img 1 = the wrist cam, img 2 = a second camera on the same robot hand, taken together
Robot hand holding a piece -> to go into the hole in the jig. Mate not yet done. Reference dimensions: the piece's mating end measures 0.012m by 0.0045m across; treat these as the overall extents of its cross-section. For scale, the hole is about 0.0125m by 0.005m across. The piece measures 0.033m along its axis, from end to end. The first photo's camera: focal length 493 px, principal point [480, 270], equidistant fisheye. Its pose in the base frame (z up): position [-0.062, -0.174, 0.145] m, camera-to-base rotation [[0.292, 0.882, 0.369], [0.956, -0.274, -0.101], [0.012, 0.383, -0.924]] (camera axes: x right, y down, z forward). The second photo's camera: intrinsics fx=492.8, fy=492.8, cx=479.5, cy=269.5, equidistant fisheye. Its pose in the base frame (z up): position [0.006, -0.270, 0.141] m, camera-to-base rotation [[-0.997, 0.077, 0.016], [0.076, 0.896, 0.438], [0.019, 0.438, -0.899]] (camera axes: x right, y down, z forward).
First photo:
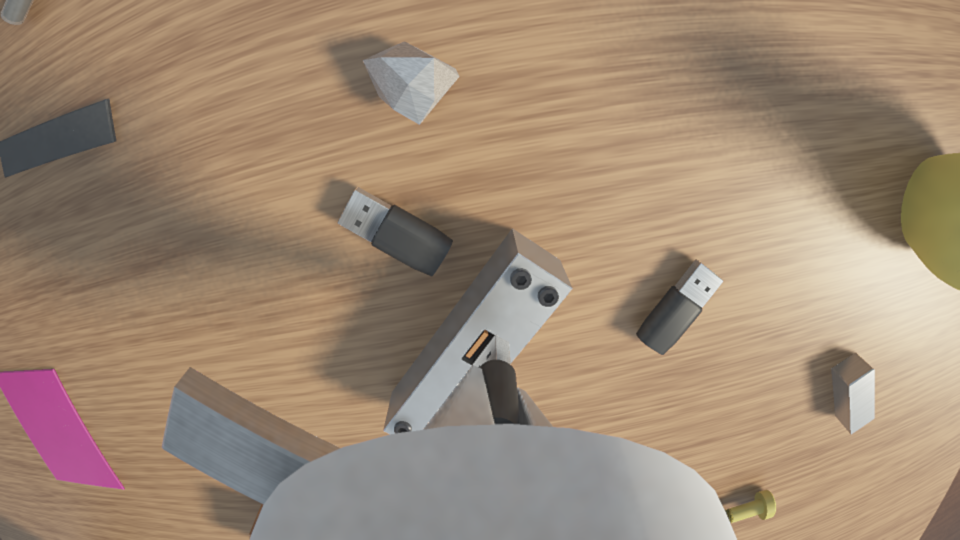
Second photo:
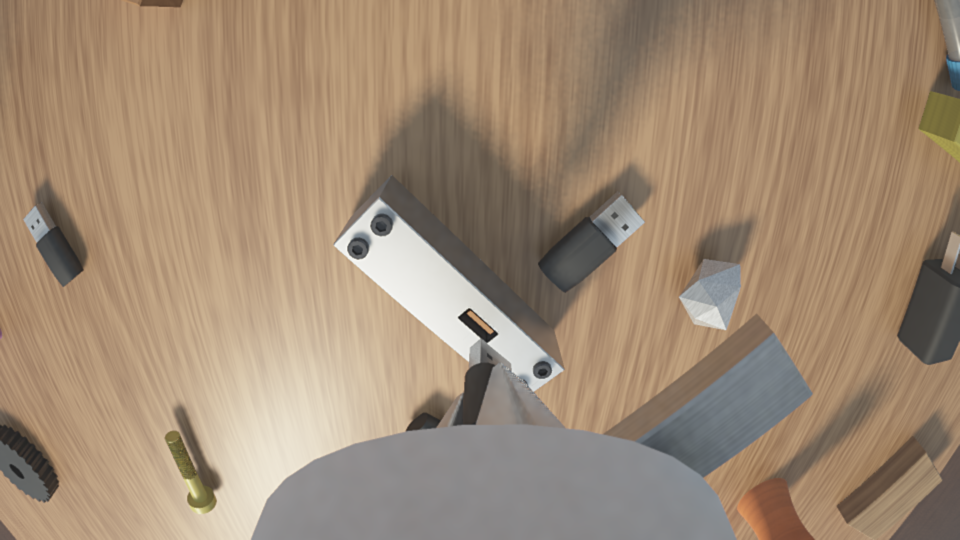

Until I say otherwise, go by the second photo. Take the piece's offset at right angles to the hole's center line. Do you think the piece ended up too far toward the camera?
No
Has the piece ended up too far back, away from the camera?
Yes
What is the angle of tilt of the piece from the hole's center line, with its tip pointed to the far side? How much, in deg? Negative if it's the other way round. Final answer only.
+1.6
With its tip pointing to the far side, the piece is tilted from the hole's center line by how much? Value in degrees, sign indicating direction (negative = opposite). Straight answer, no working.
+1.6
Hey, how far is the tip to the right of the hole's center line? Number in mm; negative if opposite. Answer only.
+3.1
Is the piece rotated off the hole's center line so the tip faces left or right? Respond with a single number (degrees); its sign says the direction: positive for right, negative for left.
+1.5
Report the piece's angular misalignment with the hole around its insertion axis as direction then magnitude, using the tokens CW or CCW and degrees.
CCW 2.4
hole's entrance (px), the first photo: [479, 348]
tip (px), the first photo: [490, 353]
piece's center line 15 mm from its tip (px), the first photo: [491, 387]
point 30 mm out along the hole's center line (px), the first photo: [480, 413]
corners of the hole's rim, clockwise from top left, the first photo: [484, 328], [498, 337], [474, 367], [460, 359]
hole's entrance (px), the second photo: [478, 325]
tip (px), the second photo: [490, 355]
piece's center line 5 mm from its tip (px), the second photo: [490, 366]
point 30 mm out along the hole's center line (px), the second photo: [480, 394]
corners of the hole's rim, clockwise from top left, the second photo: [456, 317], [469, 306], [499, 333], [486, 343]
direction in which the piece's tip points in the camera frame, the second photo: [0.01, -0.41, 0.91]
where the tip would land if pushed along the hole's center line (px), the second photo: [489, 336]
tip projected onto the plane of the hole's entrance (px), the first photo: [489, 336]
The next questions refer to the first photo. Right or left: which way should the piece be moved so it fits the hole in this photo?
left
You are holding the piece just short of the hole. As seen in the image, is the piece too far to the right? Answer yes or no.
Yes
